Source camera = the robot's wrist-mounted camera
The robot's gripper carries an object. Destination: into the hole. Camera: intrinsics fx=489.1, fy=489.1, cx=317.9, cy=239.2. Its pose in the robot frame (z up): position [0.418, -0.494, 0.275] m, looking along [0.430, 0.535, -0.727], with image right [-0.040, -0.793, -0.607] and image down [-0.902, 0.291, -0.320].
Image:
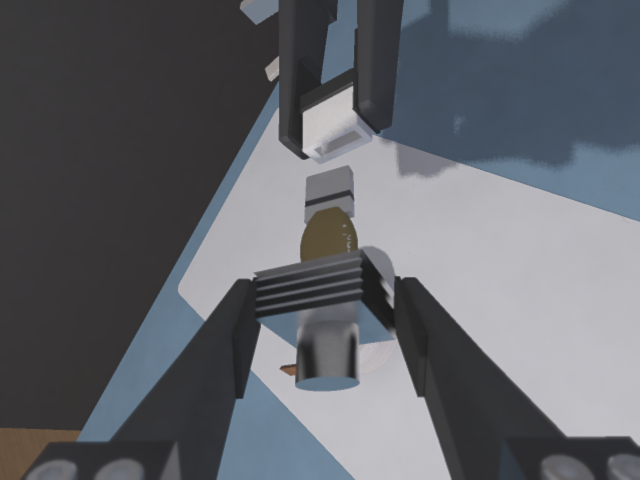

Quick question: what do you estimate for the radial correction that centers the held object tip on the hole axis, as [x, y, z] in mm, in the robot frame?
[0.0, -3.6, -0.5]
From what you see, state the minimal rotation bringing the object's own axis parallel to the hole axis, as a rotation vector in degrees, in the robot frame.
[0, -5, -2]
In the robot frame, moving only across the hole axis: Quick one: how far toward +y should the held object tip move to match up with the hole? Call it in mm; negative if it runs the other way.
-4
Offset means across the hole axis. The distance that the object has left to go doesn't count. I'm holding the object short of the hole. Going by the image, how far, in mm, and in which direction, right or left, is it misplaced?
3 mm, left
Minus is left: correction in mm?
3 mm
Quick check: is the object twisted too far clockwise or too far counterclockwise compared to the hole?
clockwise
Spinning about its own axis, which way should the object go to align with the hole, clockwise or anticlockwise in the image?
It should go anticlockwise.
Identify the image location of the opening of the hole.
(337, 145)
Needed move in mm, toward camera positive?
2 mm
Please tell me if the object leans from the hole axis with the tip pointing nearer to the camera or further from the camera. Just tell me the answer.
Further
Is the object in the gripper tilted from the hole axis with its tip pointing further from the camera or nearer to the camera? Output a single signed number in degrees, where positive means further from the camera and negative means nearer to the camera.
5
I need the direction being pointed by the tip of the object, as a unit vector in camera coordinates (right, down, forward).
[0.02, -0.84, 0.54]
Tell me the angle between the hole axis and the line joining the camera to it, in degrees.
51
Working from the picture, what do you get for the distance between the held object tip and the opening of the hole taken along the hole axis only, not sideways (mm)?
12
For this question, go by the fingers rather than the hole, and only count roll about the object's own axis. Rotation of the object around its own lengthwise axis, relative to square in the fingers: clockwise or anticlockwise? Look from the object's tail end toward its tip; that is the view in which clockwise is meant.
Anticlockwise
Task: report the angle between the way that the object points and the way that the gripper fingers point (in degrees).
42
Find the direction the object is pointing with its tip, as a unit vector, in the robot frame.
[0.99, 0.03, -0.14]
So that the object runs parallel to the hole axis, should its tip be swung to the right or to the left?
Left
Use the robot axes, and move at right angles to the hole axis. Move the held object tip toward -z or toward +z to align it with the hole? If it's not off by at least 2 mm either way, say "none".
none
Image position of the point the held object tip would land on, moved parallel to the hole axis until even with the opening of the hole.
(329, 148)
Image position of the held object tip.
(329, 173)
